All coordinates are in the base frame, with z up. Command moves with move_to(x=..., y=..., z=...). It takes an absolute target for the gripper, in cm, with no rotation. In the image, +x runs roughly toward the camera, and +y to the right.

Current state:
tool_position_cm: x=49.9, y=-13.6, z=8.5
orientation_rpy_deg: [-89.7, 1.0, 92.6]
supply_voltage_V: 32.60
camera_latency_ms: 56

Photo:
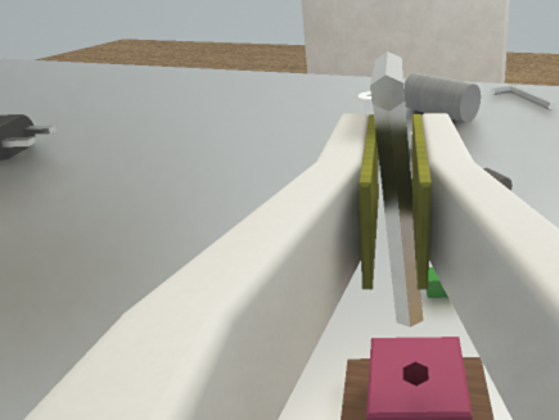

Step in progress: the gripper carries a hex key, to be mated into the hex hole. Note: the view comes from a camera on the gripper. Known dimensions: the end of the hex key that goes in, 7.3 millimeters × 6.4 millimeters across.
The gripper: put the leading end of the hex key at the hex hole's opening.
move_to(x=49.7, y=-13.5, z=6.5)
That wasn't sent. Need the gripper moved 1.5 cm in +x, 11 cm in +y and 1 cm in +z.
move_to(x=51.4, y=-2.6, z=9.5)
